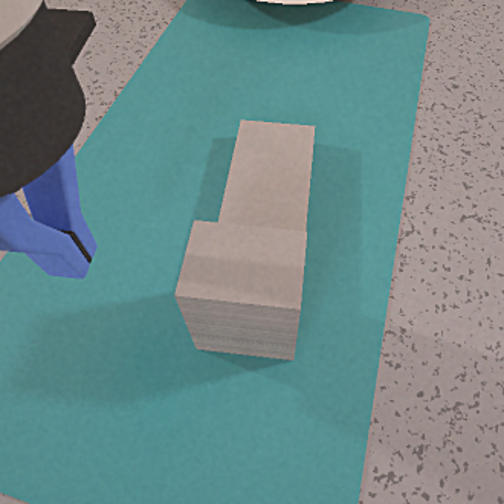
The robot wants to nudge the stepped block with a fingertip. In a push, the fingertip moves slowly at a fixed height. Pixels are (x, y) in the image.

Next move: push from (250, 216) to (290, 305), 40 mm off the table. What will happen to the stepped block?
It slides along with almost no turn.
